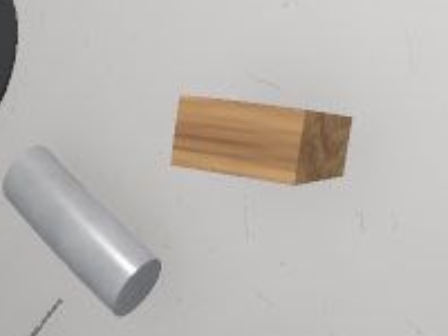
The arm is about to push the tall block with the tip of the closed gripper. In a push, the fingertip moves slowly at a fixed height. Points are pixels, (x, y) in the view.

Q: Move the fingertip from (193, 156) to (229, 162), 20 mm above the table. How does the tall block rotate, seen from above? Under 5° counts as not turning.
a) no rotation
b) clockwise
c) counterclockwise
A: c
